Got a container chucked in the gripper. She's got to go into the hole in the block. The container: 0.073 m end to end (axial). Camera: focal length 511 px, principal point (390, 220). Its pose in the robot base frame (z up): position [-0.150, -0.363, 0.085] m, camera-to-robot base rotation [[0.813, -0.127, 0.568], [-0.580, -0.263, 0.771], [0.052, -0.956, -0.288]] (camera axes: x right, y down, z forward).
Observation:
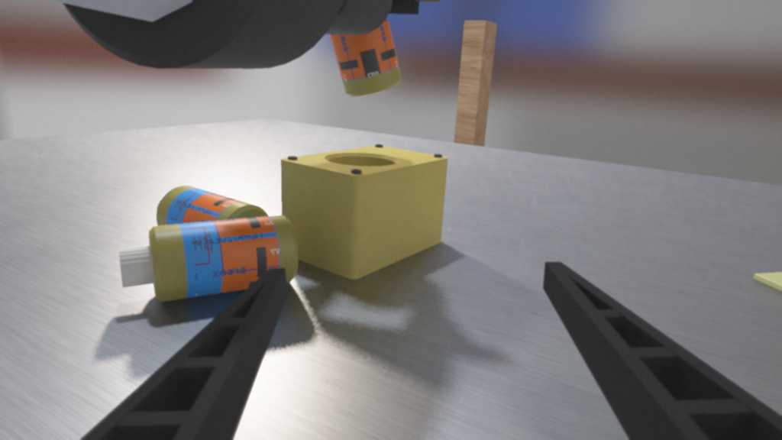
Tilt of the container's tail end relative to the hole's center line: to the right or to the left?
left

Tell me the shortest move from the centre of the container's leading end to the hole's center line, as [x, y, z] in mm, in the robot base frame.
[-13.3, -10.6, 0.0]

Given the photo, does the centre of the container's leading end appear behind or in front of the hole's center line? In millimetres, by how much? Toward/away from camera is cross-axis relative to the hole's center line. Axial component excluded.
Can't tell exactly from this view: somewhere between 9.0 mm behind and 22.0 mm behind. A closer look or another angle would help.
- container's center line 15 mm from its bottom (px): (367, 62)
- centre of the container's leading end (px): (374, 89)

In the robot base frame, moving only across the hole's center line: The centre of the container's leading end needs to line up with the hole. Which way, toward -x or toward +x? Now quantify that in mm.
13.3 mm -x
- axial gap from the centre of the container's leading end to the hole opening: 37.4 mm
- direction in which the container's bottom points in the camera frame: [0.23, 0.90, 0.37]

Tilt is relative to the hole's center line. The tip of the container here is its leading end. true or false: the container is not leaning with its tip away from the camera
false

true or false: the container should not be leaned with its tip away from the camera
true
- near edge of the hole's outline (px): (361, 165)
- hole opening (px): (362, 158)
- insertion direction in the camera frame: [-0.05, 0.96, 0.29]
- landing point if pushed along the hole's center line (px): (371, 154)

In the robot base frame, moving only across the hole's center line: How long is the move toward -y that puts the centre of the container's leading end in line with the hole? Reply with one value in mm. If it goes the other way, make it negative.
10.6

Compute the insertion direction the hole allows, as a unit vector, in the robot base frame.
[0.00, 0.00, -1.00]
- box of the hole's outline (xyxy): [327, 153, 396, 165]
